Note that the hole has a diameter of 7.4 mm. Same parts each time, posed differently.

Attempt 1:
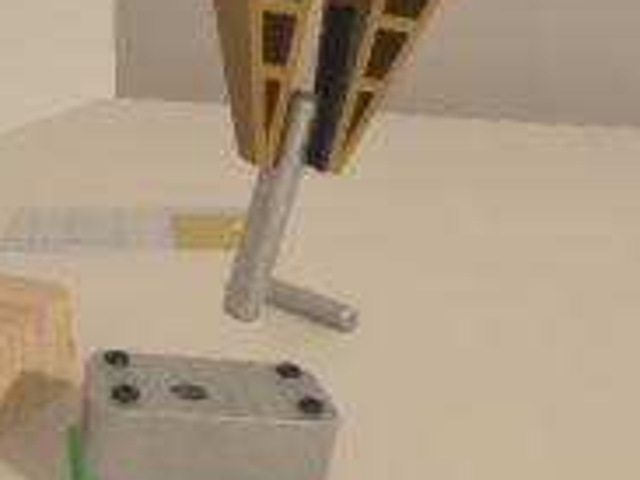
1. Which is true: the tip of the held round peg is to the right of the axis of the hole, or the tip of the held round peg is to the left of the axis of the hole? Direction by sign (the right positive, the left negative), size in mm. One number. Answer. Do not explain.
6.4
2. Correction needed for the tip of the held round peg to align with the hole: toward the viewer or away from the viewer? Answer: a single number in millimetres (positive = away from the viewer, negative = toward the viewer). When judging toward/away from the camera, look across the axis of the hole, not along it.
-10.7
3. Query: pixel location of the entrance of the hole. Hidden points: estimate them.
(189, 390)

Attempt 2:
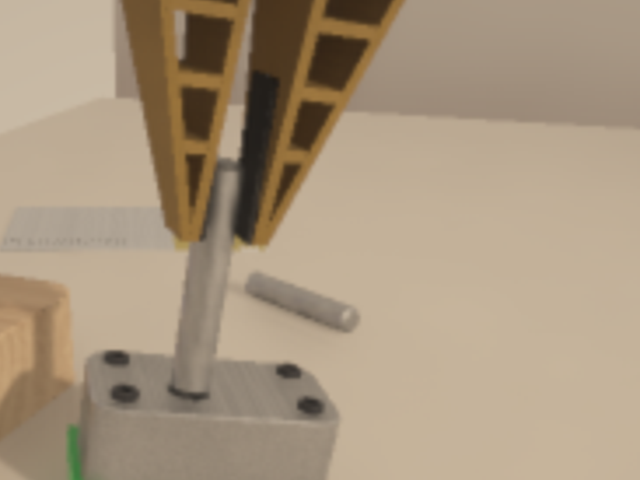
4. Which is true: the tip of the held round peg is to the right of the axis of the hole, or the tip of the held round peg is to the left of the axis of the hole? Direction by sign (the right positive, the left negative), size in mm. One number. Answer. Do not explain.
0.0
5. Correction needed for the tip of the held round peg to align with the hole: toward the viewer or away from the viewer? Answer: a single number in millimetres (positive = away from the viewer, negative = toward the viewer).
0.0
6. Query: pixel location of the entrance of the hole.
(189, 390)

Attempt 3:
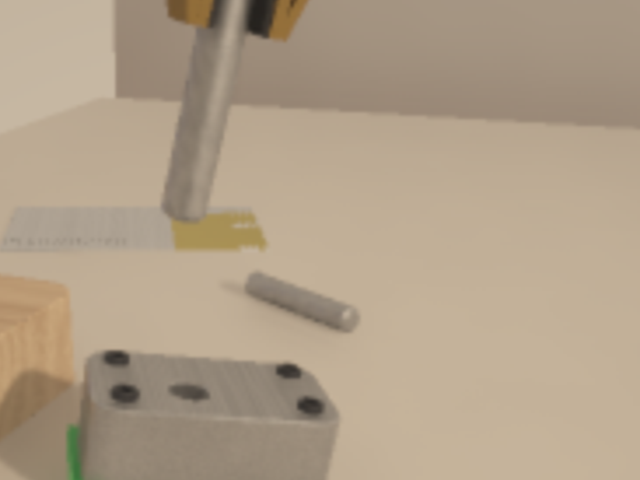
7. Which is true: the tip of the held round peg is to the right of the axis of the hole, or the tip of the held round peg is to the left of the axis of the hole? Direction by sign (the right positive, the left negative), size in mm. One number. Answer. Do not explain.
-5.1
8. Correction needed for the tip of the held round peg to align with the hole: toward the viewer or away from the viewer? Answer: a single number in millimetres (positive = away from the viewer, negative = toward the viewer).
5.8
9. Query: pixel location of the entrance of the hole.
(189, 390)

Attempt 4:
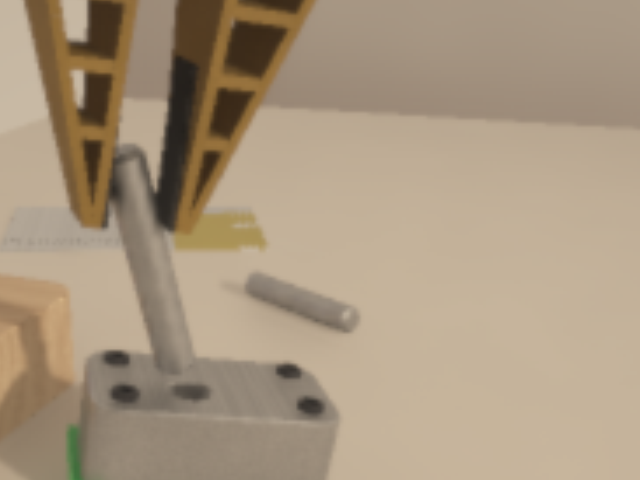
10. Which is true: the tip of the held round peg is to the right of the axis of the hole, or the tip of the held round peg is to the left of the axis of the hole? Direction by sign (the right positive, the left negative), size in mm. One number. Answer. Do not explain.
-2.7
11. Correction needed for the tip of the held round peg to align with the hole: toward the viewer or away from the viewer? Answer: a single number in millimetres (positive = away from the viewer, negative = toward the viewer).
-3.9
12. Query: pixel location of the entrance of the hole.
(189, 390)

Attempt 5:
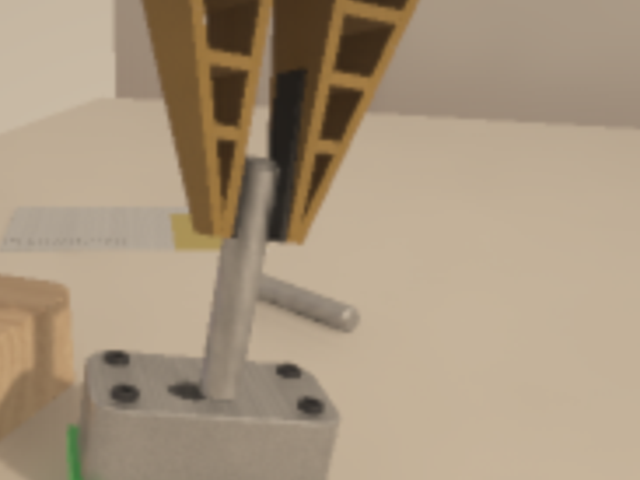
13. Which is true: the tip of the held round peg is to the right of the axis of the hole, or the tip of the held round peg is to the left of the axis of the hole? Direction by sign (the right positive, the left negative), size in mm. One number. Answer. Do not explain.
5.0
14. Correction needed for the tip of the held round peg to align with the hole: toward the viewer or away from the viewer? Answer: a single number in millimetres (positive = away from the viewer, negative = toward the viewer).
5.1
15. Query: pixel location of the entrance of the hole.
(189, 390)

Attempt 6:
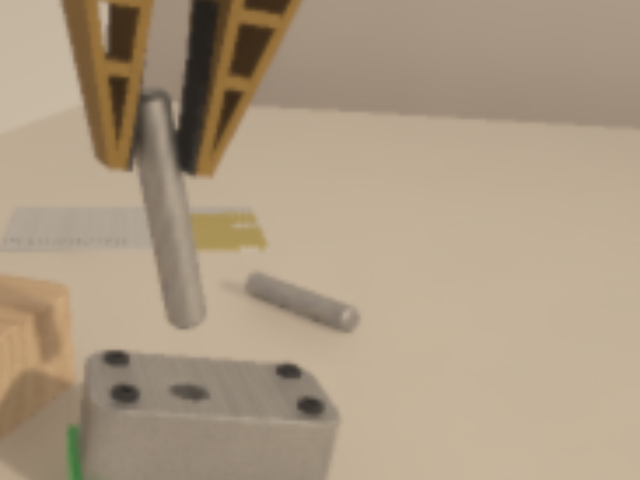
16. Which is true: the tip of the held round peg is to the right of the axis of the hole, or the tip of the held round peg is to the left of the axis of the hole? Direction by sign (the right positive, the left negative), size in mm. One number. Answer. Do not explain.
-1.9
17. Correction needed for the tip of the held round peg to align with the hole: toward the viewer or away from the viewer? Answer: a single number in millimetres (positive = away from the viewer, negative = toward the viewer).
-5.8
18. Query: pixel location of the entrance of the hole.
(189, 390)

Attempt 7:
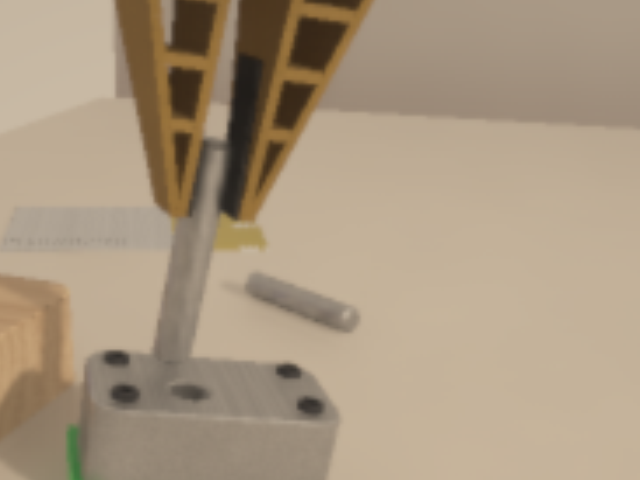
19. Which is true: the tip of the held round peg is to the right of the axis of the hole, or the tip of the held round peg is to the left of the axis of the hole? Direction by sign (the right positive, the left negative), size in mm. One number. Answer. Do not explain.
-4.0
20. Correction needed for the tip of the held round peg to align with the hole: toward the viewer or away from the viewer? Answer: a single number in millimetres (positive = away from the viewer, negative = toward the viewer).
-8.6
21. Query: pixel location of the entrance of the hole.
(189, 390)

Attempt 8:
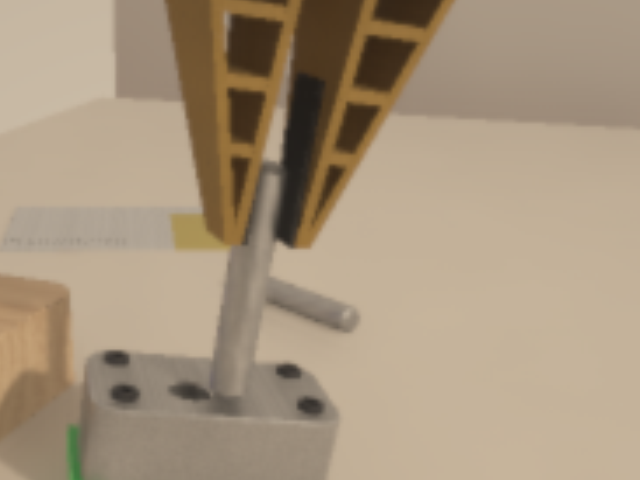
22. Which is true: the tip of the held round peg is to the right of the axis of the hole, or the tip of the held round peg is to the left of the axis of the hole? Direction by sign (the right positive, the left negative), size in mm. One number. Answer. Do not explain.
6.4
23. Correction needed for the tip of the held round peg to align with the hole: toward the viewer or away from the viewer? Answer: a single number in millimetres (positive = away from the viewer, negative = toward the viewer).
1.0
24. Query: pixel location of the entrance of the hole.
(189, 390)
